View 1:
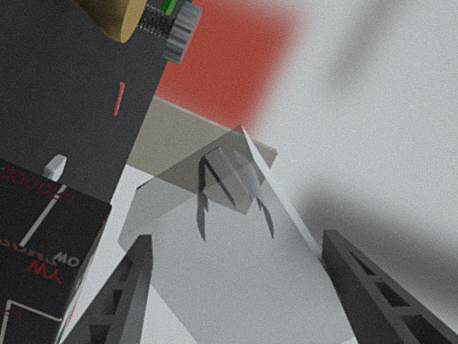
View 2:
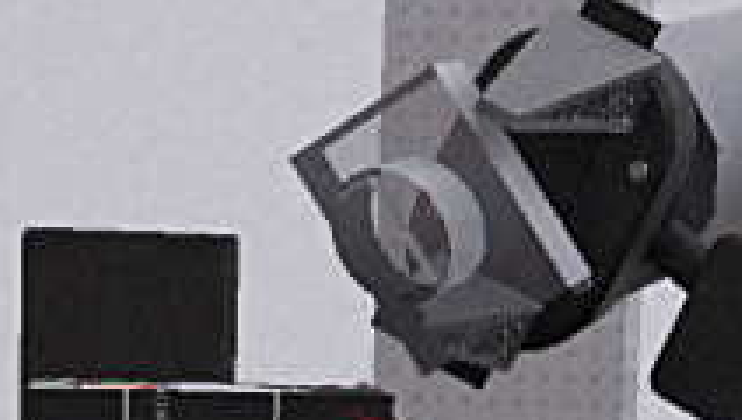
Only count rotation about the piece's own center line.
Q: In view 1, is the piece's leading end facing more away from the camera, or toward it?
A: away
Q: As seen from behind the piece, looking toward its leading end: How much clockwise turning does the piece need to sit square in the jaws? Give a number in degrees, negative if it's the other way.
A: +31.2
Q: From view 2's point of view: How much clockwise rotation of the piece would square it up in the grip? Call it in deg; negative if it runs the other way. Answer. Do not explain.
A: -31.2
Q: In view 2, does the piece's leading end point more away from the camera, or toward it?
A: toward
